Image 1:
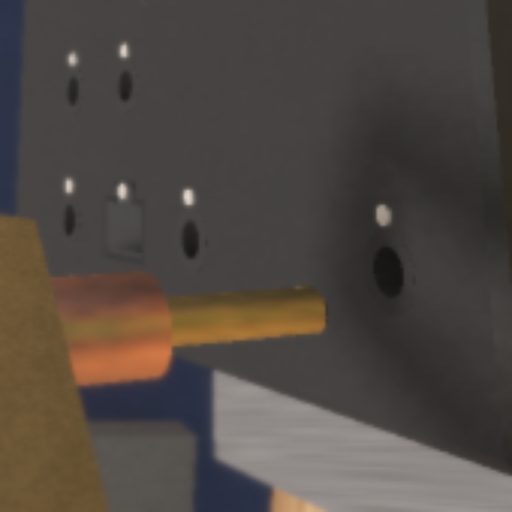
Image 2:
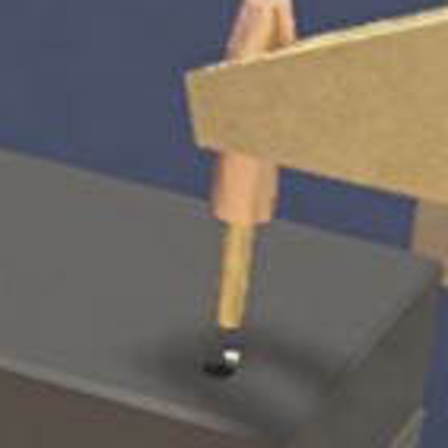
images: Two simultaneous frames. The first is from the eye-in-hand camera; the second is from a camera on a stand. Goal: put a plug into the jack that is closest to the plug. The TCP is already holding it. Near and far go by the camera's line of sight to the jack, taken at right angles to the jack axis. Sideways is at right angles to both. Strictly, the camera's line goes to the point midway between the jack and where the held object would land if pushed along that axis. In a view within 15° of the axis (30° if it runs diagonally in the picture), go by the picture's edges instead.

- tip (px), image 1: (318, 308)
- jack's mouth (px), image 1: (388, 272)
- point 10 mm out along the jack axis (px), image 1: (300, 268)
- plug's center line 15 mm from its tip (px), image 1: (178, 320)
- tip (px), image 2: (227, 323)
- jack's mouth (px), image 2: (218, 370)
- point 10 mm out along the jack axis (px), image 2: (226, 307)
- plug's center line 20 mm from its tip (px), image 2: (243, 196)
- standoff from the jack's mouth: 9.3 mm
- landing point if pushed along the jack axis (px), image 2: (220, 382)
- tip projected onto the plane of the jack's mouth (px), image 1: (401, 311)
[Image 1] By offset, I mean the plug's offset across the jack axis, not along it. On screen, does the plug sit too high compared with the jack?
No
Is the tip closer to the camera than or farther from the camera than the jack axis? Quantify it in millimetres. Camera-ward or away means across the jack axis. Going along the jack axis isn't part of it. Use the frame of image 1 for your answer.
1.4 mm closer
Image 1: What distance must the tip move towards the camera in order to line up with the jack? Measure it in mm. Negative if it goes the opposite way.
-1.4
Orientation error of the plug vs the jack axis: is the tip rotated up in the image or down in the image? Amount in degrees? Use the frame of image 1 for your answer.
5° up
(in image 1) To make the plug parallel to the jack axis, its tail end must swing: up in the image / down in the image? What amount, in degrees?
5° up
